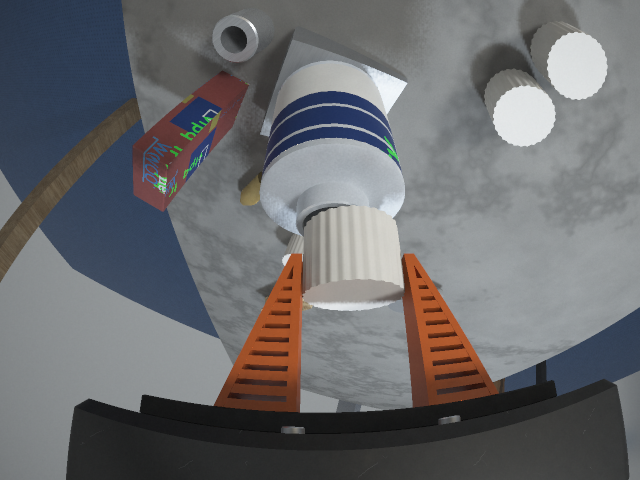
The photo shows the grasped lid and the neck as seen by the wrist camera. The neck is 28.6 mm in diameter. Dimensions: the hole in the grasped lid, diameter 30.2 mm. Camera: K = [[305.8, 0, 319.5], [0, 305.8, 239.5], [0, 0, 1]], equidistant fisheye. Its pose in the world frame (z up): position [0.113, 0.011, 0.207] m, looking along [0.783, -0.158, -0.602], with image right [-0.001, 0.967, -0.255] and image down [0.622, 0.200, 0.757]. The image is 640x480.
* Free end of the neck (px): (333, 226)
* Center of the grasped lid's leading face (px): (350, 231)
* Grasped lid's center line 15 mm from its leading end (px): (352, 268)
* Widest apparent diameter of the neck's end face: 72 px
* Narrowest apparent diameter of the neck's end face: 42 px
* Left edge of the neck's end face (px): (297, 228)
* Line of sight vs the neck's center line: 55 degrees
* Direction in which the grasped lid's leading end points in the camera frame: [0.00, -0.88, 0.48]
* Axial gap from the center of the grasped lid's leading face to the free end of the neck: 3 mm
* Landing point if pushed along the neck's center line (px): (350, 226)
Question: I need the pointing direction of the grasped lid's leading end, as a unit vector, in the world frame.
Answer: [-0.18, -0.25, -0.95]
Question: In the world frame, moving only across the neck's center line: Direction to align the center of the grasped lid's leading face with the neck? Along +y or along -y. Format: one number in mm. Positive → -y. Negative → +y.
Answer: 6
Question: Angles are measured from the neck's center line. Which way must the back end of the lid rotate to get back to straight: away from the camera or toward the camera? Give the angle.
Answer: Toward the camera, 4°
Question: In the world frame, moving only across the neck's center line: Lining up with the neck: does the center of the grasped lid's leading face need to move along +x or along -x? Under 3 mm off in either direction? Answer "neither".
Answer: neither
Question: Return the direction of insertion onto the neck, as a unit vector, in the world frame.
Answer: [-0.10, -0.25, -0.96]
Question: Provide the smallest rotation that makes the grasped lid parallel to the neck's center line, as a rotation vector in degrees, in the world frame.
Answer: [0, -4, 1]
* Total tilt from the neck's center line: 4 degrees
